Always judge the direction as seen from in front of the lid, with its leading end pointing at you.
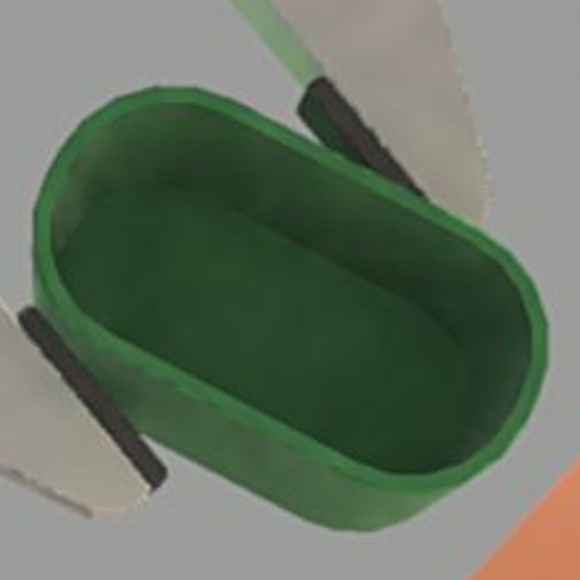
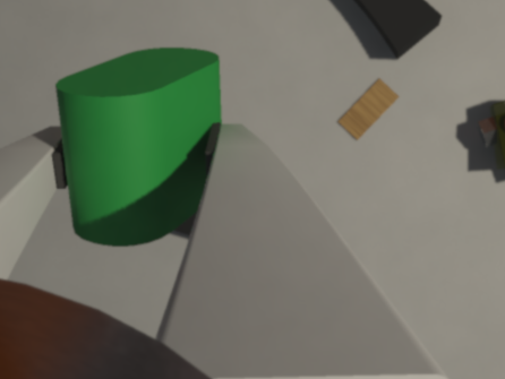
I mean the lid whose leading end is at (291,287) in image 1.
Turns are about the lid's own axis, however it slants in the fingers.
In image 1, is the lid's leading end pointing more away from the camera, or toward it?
Toward
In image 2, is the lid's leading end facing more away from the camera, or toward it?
Away
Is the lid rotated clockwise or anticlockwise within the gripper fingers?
Anticlockwise
